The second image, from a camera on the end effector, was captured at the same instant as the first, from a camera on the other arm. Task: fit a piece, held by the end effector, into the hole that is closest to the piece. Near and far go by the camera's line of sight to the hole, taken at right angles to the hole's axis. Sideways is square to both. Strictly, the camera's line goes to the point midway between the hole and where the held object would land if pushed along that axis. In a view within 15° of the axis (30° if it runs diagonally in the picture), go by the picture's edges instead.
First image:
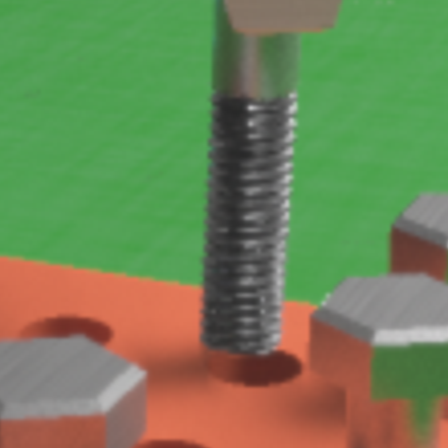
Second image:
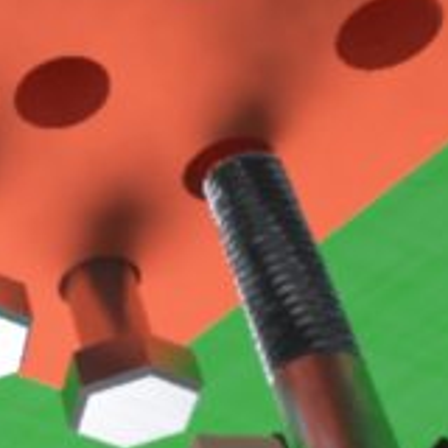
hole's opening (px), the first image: x=255, y=366
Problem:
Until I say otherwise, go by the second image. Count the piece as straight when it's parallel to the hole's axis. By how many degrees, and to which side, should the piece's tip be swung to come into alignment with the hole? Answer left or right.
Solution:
2 degrees, left
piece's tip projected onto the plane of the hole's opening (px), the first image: x=239, y=365
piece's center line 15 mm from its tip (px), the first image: x=248, y=191
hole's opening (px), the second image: x=229, y=170
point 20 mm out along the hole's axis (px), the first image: x=258, y=164
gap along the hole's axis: 2.5 mm
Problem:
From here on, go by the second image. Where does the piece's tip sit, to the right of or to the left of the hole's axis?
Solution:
right
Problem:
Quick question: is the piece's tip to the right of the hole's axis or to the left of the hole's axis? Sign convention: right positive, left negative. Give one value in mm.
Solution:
1.0
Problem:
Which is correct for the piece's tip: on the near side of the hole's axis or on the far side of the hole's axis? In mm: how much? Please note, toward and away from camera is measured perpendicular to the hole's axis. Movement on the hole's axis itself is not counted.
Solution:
1.1 mm to the near side
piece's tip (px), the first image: x=240, y=341
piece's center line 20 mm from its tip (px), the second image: x=302, y=333
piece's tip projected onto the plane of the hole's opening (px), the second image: x=236, y=159
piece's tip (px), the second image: x=243, y=176
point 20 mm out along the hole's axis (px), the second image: x=292, y=317
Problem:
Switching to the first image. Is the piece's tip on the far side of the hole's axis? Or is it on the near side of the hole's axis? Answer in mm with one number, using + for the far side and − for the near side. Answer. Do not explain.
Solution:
0.1
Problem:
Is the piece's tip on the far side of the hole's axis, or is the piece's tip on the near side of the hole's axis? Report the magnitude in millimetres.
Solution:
0.1 mm to the far side
